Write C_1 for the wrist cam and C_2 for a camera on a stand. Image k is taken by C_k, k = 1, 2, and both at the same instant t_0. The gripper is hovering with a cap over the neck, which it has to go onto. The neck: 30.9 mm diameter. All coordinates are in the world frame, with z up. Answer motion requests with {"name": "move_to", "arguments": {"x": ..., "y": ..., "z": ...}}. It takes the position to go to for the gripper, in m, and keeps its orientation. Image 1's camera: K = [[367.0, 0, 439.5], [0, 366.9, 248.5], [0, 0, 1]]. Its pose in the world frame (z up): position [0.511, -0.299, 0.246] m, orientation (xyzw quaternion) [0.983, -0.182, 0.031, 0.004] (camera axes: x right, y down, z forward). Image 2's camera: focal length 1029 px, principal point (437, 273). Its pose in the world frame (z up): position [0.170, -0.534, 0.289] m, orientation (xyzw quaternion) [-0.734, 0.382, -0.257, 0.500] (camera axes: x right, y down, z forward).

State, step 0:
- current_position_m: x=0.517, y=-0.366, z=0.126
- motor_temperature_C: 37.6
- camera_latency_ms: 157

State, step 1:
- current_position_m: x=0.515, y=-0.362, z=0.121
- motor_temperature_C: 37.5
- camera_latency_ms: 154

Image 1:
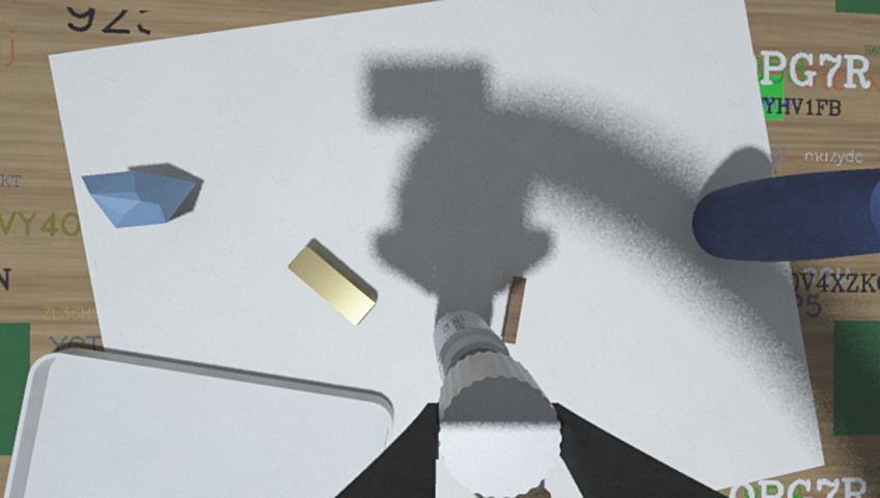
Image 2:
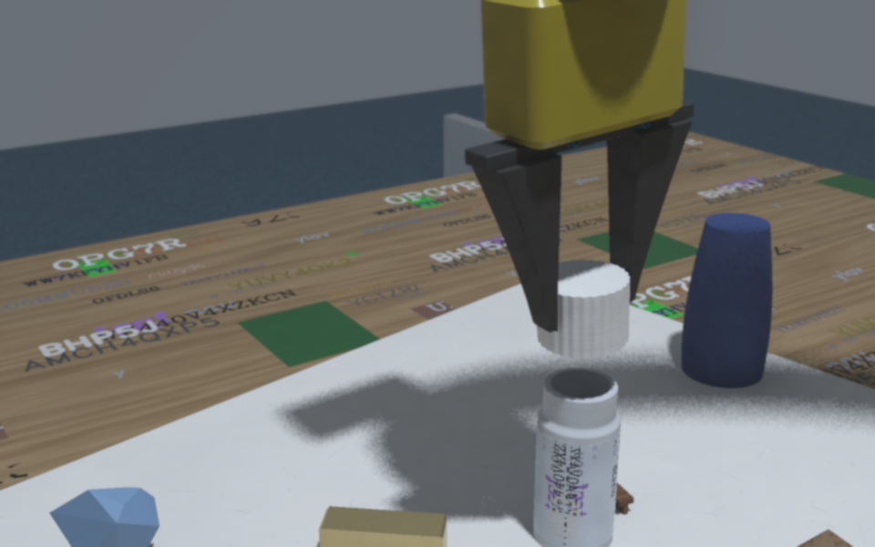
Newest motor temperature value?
37.5 C
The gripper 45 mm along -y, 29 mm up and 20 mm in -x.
{"name": "move_to", "arguments": {"x": 0.495, "y": -0.407, "z": 0.150}}
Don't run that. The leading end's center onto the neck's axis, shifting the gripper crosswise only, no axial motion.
{"name": "move_to", "arguments": {"x": 0.517, "y": -0.361, "z": 0.121}}
